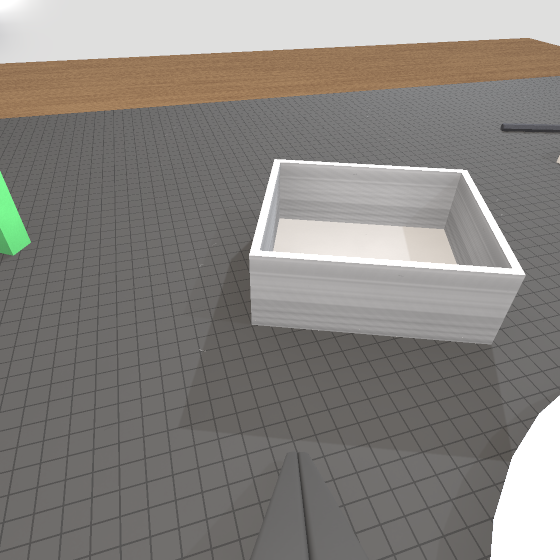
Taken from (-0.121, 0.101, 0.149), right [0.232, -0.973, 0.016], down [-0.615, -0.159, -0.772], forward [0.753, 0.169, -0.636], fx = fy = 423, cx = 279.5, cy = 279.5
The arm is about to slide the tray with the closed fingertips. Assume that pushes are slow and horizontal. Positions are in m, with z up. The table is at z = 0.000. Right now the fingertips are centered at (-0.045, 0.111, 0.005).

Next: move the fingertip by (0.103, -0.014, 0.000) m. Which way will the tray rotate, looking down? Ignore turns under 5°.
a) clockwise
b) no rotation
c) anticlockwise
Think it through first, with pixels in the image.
The push goes from (297, 457) to (361, 283).
In the image, it goes mostly up.
The center of mass is at (367, 248). Projected to the push's height, it's at (365, 263).
The push's line passes through the center of mass.
Pushing up, through the center of mass, slides it with almost no turn.
Answer: b
